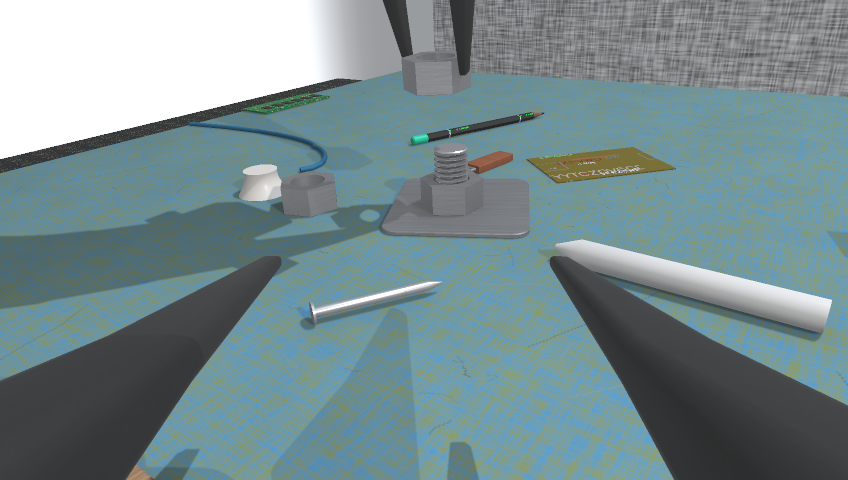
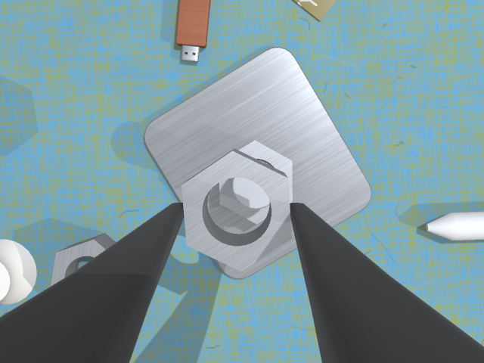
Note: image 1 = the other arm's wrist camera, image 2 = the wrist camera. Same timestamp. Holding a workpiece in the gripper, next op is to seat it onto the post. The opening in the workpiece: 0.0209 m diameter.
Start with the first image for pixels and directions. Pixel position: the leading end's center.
(437, 88)

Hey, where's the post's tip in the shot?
(450, 147)

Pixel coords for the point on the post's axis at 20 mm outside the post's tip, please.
(449, 112)

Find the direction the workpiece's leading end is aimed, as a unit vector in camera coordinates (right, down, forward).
[0.07, 0.89, 0.45]

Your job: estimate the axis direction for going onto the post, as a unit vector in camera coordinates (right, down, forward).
[0.05, 0.91, 0.41]

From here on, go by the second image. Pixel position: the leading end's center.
(238, 203)

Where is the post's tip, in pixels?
(255, 185)

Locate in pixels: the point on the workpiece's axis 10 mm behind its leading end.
(237, 208)

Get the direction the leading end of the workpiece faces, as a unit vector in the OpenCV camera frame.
[0.02, -0.11, 0.99]

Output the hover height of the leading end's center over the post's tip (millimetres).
33.2 mm

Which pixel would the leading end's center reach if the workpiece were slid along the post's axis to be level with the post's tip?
(241, 193)

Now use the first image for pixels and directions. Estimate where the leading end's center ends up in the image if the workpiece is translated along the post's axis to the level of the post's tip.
(439, 147)

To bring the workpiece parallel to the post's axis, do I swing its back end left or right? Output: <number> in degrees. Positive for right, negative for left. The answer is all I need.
1

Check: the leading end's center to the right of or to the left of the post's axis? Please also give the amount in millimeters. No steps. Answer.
left, 6.6 mm

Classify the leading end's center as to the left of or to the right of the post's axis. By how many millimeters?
left, 6.6 mm

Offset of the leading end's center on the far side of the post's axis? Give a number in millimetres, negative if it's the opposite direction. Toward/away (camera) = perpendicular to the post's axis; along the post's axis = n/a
1.1

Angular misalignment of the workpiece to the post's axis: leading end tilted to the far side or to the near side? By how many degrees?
far side, 2 degrees

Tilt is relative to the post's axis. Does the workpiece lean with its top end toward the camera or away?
toward

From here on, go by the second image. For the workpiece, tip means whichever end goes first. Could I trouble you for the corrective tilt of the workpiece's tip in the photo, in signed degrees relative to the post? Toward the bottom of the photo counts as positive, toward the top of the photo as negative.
+2°
